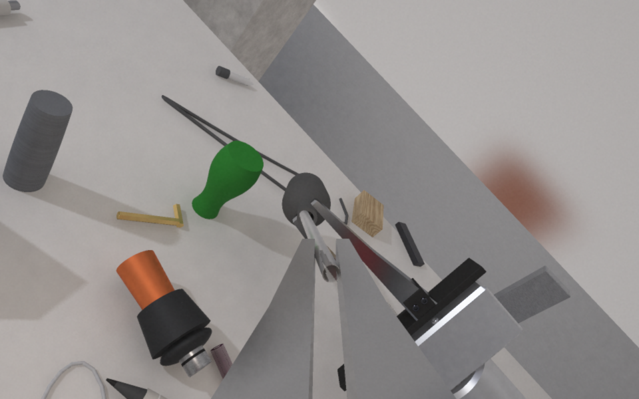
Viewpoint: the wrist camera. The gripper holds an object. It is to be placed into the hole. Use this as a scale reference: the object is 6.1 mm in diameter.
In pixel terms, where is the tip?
(304, 215)

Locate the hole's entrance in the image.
(307, 217)

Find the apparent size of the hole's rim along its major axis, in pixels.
13 px

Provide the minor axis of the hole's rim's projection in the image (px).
13 px

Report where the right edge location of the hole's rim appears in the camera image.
(313, 217)

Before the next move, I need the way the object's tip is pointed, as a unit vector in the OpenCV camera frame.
[-0.10, -0.11, 0.99]

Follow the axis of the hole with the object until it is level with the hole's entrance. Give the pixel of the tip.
(304, 211)

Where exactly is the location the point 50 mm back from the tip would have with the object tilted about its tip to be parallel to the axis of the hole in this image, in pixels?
(304, 232)

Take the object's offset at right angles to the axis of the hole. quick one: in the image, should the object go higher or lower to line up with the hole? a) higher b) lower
b

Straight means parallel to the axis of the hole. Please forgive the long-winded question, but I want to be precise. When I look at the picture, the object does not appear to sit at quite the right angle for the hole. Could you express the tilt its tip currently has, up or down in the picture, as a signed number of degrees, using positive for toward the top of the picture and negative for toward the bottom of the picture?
-2°

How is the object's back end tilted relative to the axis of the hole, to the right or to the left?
right
